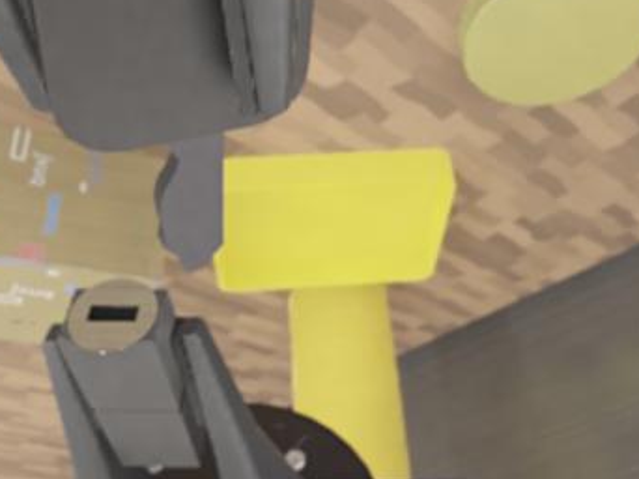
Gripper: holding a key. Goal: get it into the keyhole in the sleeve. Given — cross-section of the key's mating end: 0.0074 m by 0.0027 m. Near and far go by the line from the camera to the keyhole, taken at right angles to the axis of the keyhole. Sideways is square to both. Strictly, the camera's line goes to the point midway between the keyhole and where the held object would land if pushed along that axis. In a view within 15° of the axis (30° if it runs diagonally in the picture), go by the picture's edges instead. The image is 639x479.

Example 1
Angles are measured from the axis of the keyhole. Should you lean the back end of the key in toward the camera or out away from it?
toward
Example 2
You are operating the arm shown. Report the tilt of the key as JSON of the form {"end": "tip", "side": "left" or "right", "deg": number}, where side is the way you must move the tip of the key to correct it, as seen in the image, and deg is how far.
{"end": "tip", "side": "right", "deg": 9.1}
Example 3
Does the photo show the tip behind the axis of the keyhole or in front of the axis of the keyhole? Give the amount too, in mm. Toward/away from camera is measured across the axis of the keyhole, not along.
in front, 16.4 mm
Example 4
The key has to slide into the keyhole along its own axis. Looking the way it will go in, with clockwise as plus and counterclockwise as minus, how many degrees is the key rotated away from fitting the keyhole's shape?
-28.2°
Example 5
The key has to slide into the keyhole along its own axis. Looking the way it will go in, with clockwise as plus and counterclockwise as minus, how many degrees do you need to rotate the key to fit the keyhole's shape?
+28.2°
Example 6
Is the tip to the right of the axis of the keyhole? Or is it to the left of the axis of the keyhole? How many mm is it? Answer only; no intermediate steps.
right, 11.7 mm
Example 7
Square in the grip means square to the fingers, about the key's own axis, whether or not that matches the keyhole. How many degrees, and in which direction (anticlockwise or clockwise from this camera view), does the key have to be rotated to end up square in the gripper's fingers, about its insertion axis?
28.6°, clockwise
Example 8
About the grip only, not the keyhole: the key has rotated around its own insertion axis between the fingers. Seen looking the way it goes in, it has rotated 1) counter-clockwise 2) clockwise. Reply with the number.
1
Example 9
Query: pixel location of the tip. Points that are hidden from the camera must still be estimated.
(191, 262)
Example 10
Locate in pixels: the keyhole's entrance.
(113, 313)
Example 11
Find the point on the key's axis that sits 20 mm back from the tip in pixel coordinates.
(185, 126)
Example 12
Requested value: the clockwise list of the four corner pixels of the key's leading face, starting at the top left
(179, 257), (196, 252), (204, 267), (185, 272)
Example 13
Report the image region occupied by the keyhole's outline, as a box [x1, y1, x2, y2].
[85, 305, 140, 322]
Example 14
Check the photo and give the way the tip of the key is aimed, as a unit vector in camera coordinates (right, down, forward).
[-0.11, 0.78, 0.62]
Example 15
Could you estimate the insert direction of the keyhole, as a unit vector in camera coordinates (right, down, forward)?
[0.00, 0.69, 0.72]
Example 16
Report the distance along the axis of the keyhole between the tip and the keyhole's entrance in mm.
25.2 mm
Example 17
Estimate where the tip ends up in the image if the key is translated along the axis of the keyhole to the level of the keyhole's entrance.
(220, 370)
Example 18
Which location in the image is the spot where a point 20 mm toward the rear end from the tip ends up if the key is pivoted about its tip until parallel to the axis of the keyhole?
(159, 142)
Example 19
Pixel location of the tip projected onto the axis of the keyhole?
(66, 203)
